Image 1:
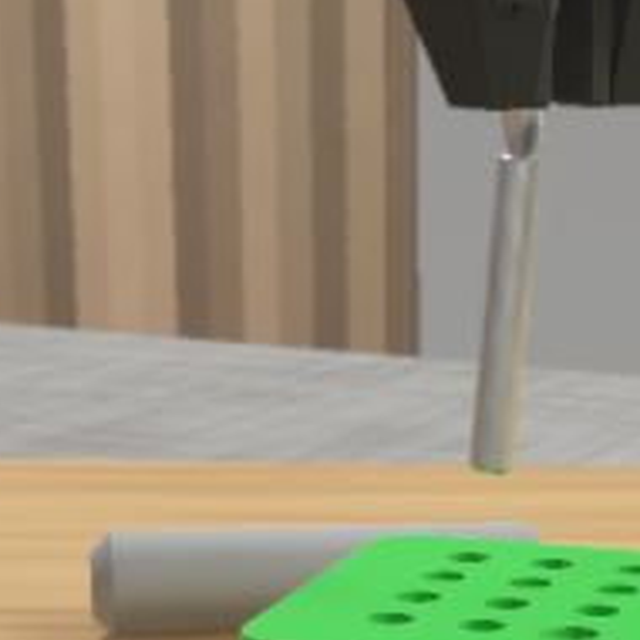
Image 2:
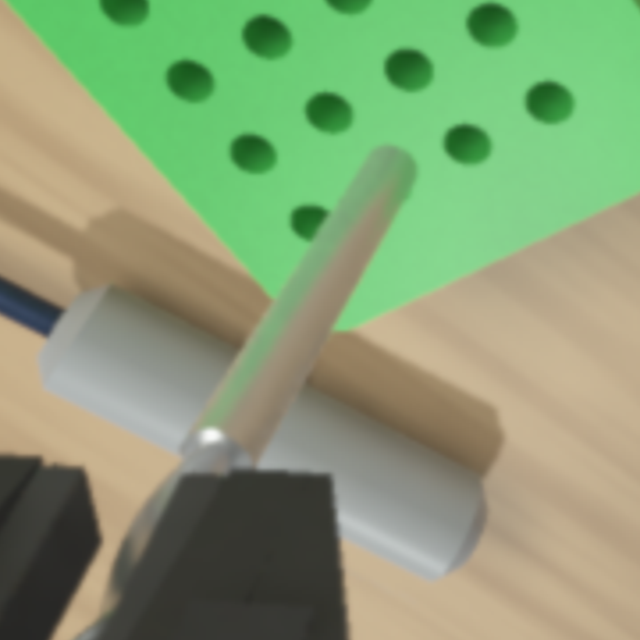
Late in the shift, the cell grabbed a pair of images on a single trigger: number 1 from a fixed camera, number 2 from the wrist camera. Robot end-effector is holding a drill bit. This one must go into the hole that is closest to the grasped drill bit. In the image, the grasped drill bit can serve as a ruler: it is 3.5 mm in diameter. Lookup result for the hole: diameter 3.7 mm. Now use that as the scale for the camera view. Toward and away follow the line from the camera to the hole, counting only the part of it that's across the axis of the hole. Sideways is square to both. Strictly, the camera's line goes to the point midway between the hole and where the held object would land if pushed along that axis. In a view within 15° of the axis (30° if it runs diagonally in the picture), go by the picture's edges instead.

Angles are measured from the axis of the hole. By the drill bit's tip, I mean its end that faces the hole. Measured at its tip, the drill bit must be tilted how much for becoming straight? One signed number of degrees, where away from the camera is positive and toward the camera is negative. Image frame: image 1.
+3°
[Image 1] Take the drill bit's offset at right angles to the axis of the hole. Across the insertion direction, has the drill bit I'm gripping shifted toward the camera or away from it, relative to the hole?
It has shifted toward the camera.
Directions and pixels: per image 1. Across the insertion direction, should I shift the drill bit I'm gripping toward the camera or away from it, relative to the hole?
I should shift it away from the camera.
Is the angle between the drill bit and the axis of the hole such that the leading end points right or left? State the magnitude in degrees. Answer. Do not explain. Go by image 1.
Left, 5 deg
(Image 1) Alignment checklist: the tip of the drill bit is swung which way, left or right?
left
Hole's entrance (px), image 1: (506, 603)
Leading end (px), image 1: (490, 471)
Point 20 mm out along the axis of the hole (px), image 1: (509, 351)
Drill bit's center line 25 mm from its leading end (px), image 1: (522, 142)
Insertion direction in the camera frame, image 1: [-0.02, 0.95, 0.31]
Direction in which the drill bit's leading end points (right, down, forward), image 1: [-0.11, 0.96, 0.26]
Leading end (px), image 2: (394, 164)
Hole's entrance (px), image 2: (409, 70)
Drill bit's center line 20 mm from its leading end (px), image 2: (252, 399)
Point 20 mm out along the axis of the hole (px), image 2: (325, 255)
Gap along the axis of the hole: 11 mm
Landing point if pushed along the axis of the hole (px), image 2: (431, 74)
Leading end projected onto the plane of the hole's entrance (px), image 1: (489, 605)
